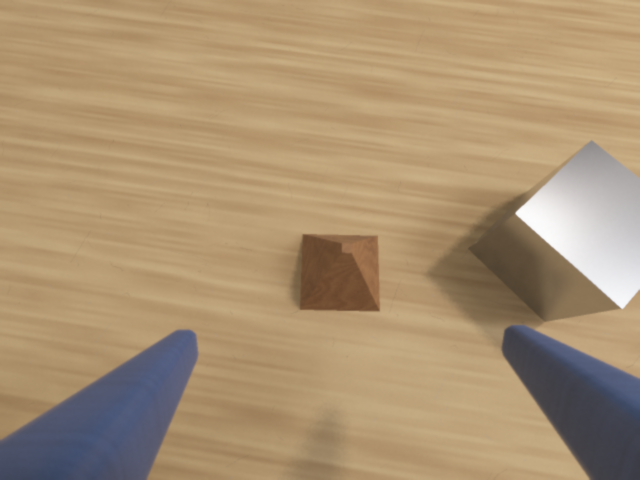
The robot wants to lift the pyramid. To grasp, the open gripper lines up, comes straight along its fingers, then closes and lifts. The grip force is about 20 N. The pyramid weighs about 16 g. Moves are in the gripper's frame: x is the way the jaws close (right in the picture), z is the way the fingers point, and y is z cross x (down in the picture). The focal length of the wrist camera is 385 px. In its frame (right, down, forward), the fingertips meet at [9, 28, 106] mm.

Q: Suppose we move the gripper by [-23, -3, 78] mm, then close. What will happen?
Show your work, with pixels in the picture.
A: Open fingertips: [194, 244] and [375, 243]
Their height above the table: 24 mm
Way in: clear.
The fingers overlap it by 22 mm from their tips.
Width at the pads: 20 mm
Once gripped, the pads press on it about 25° from head-on.
Weight: about 16 g
Center of mass: [341, 266]
The pads can hold that.
Answer: It's held firmly, and lifts cleanly.

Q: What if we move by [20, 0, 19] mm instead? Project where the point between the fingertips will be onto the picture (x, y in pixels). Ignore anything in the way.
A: [408, 309]

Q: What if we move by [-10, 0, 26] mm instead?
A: [315, 299]

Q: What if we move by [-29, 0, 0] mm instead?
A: [245, 343]

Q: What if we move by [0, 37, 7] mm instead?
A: [346, 430]

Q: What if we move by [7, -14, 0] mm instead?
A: [377, 296]

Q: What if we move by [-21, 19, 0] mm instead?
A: [276, 401]
